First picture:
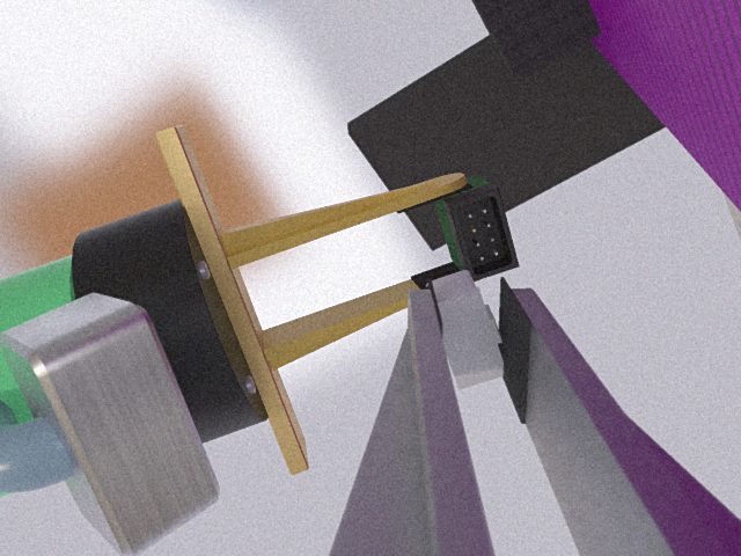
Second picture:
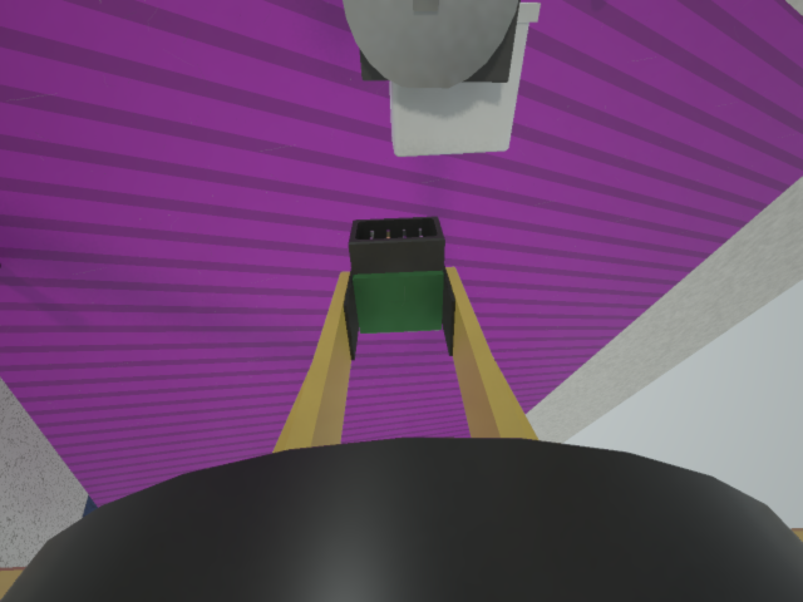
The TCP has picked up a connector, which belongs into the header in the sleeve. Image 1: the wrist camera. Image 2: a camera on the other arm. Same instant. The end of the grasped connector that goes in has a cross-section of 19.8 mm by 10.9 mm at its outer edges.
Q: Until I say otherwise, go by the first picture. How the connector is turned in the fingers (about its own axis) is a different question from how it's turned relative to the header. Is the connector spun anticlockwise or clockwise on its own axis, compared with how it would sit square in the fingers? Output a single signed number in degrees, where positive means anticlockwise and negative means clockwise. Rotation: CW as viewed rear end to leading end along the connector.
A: 19
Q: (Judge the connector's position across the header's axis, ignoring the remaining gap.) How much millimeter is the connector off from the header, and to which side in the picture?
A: 11.2 mm to the left
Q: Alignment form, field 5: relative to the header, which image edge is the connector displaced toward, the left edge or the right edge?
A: Left edge
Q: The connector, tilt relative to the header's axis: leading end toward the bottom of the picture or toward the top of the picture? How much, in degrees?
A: up, 2 degrees
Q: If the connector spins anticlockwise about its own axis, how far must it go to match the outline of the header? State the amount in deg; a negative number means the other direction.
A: -2
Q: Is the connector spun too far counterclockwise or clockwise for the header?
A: Counterclockwise
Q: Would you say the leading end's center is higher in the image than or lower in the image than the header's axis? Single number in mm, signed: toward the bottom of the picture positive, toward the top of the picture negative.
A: 14.1
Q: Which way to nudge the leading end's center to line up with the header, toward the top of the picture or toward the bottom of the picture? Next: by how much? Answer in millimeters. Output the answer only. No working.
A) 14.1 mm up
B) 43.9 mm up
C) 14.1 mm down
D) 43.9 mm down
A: A
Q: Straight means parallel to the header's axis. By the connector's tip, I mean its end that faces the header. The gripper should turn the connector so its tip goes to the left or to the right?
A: So the tip goes to the left.
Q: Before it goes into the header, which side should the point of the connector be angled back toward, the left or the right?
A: It should be angled back toward the left.
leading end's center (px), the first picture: [459, 311]
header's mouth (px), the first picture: [484, 236]
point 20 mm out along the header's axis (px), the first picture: [504, 252]
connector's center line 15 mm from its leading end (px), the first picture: [466, 333]
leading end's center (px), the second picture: [447, 144]
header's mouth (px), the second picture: [396, 228]
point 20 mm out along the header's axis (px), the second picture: [392, 144]
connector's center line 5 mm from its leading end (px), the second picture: [448, 114]
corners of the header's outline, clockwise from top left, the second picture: [358, 221], [433, 218], [438, 236], [354, 239]
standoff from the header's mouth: 22.6 mm
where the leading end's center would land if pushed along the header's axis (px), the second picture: [442, 254]
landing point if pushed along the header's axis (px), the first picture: [442, 286]
